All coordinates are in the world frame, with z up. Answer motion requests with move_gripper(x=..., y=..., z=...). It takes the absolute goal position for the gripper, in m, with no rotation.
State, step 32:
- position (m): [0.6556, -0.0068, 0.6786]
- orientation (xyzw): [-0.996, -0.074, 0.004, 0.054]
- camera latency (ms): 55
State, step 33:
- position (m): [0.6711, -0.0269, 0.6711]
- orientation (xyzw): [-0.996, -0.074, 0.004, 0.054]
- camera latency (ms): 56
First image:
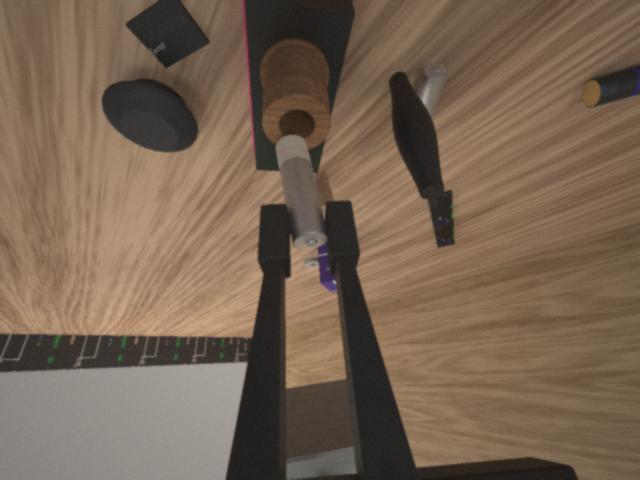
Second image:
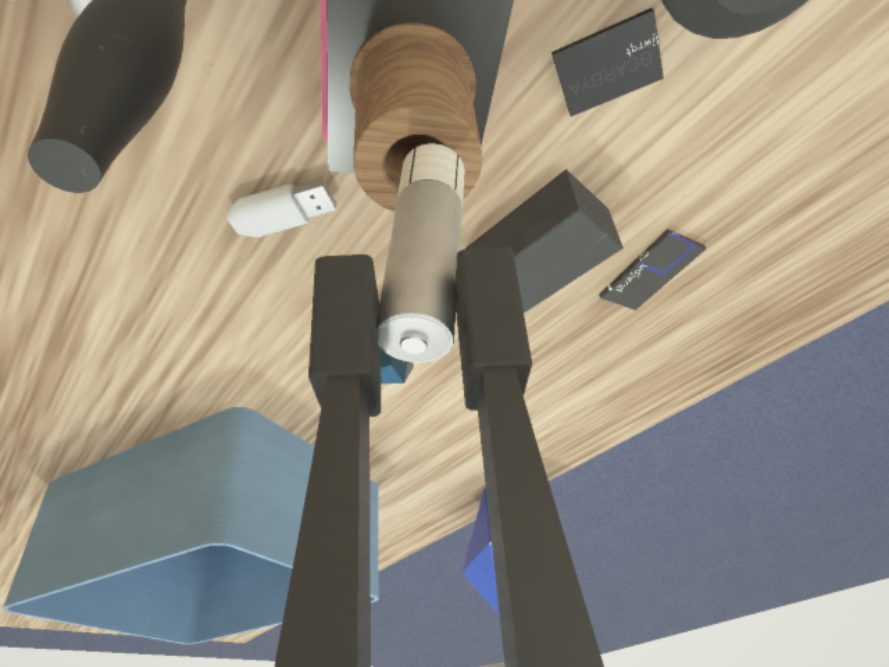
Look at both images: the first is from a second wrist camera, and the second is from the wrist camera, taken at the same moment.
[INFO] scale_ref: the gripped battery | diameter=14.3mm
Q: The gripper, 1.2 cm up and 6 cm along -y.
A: move_gripper(x=0.6711, y=-0.0869, z=0.6831)
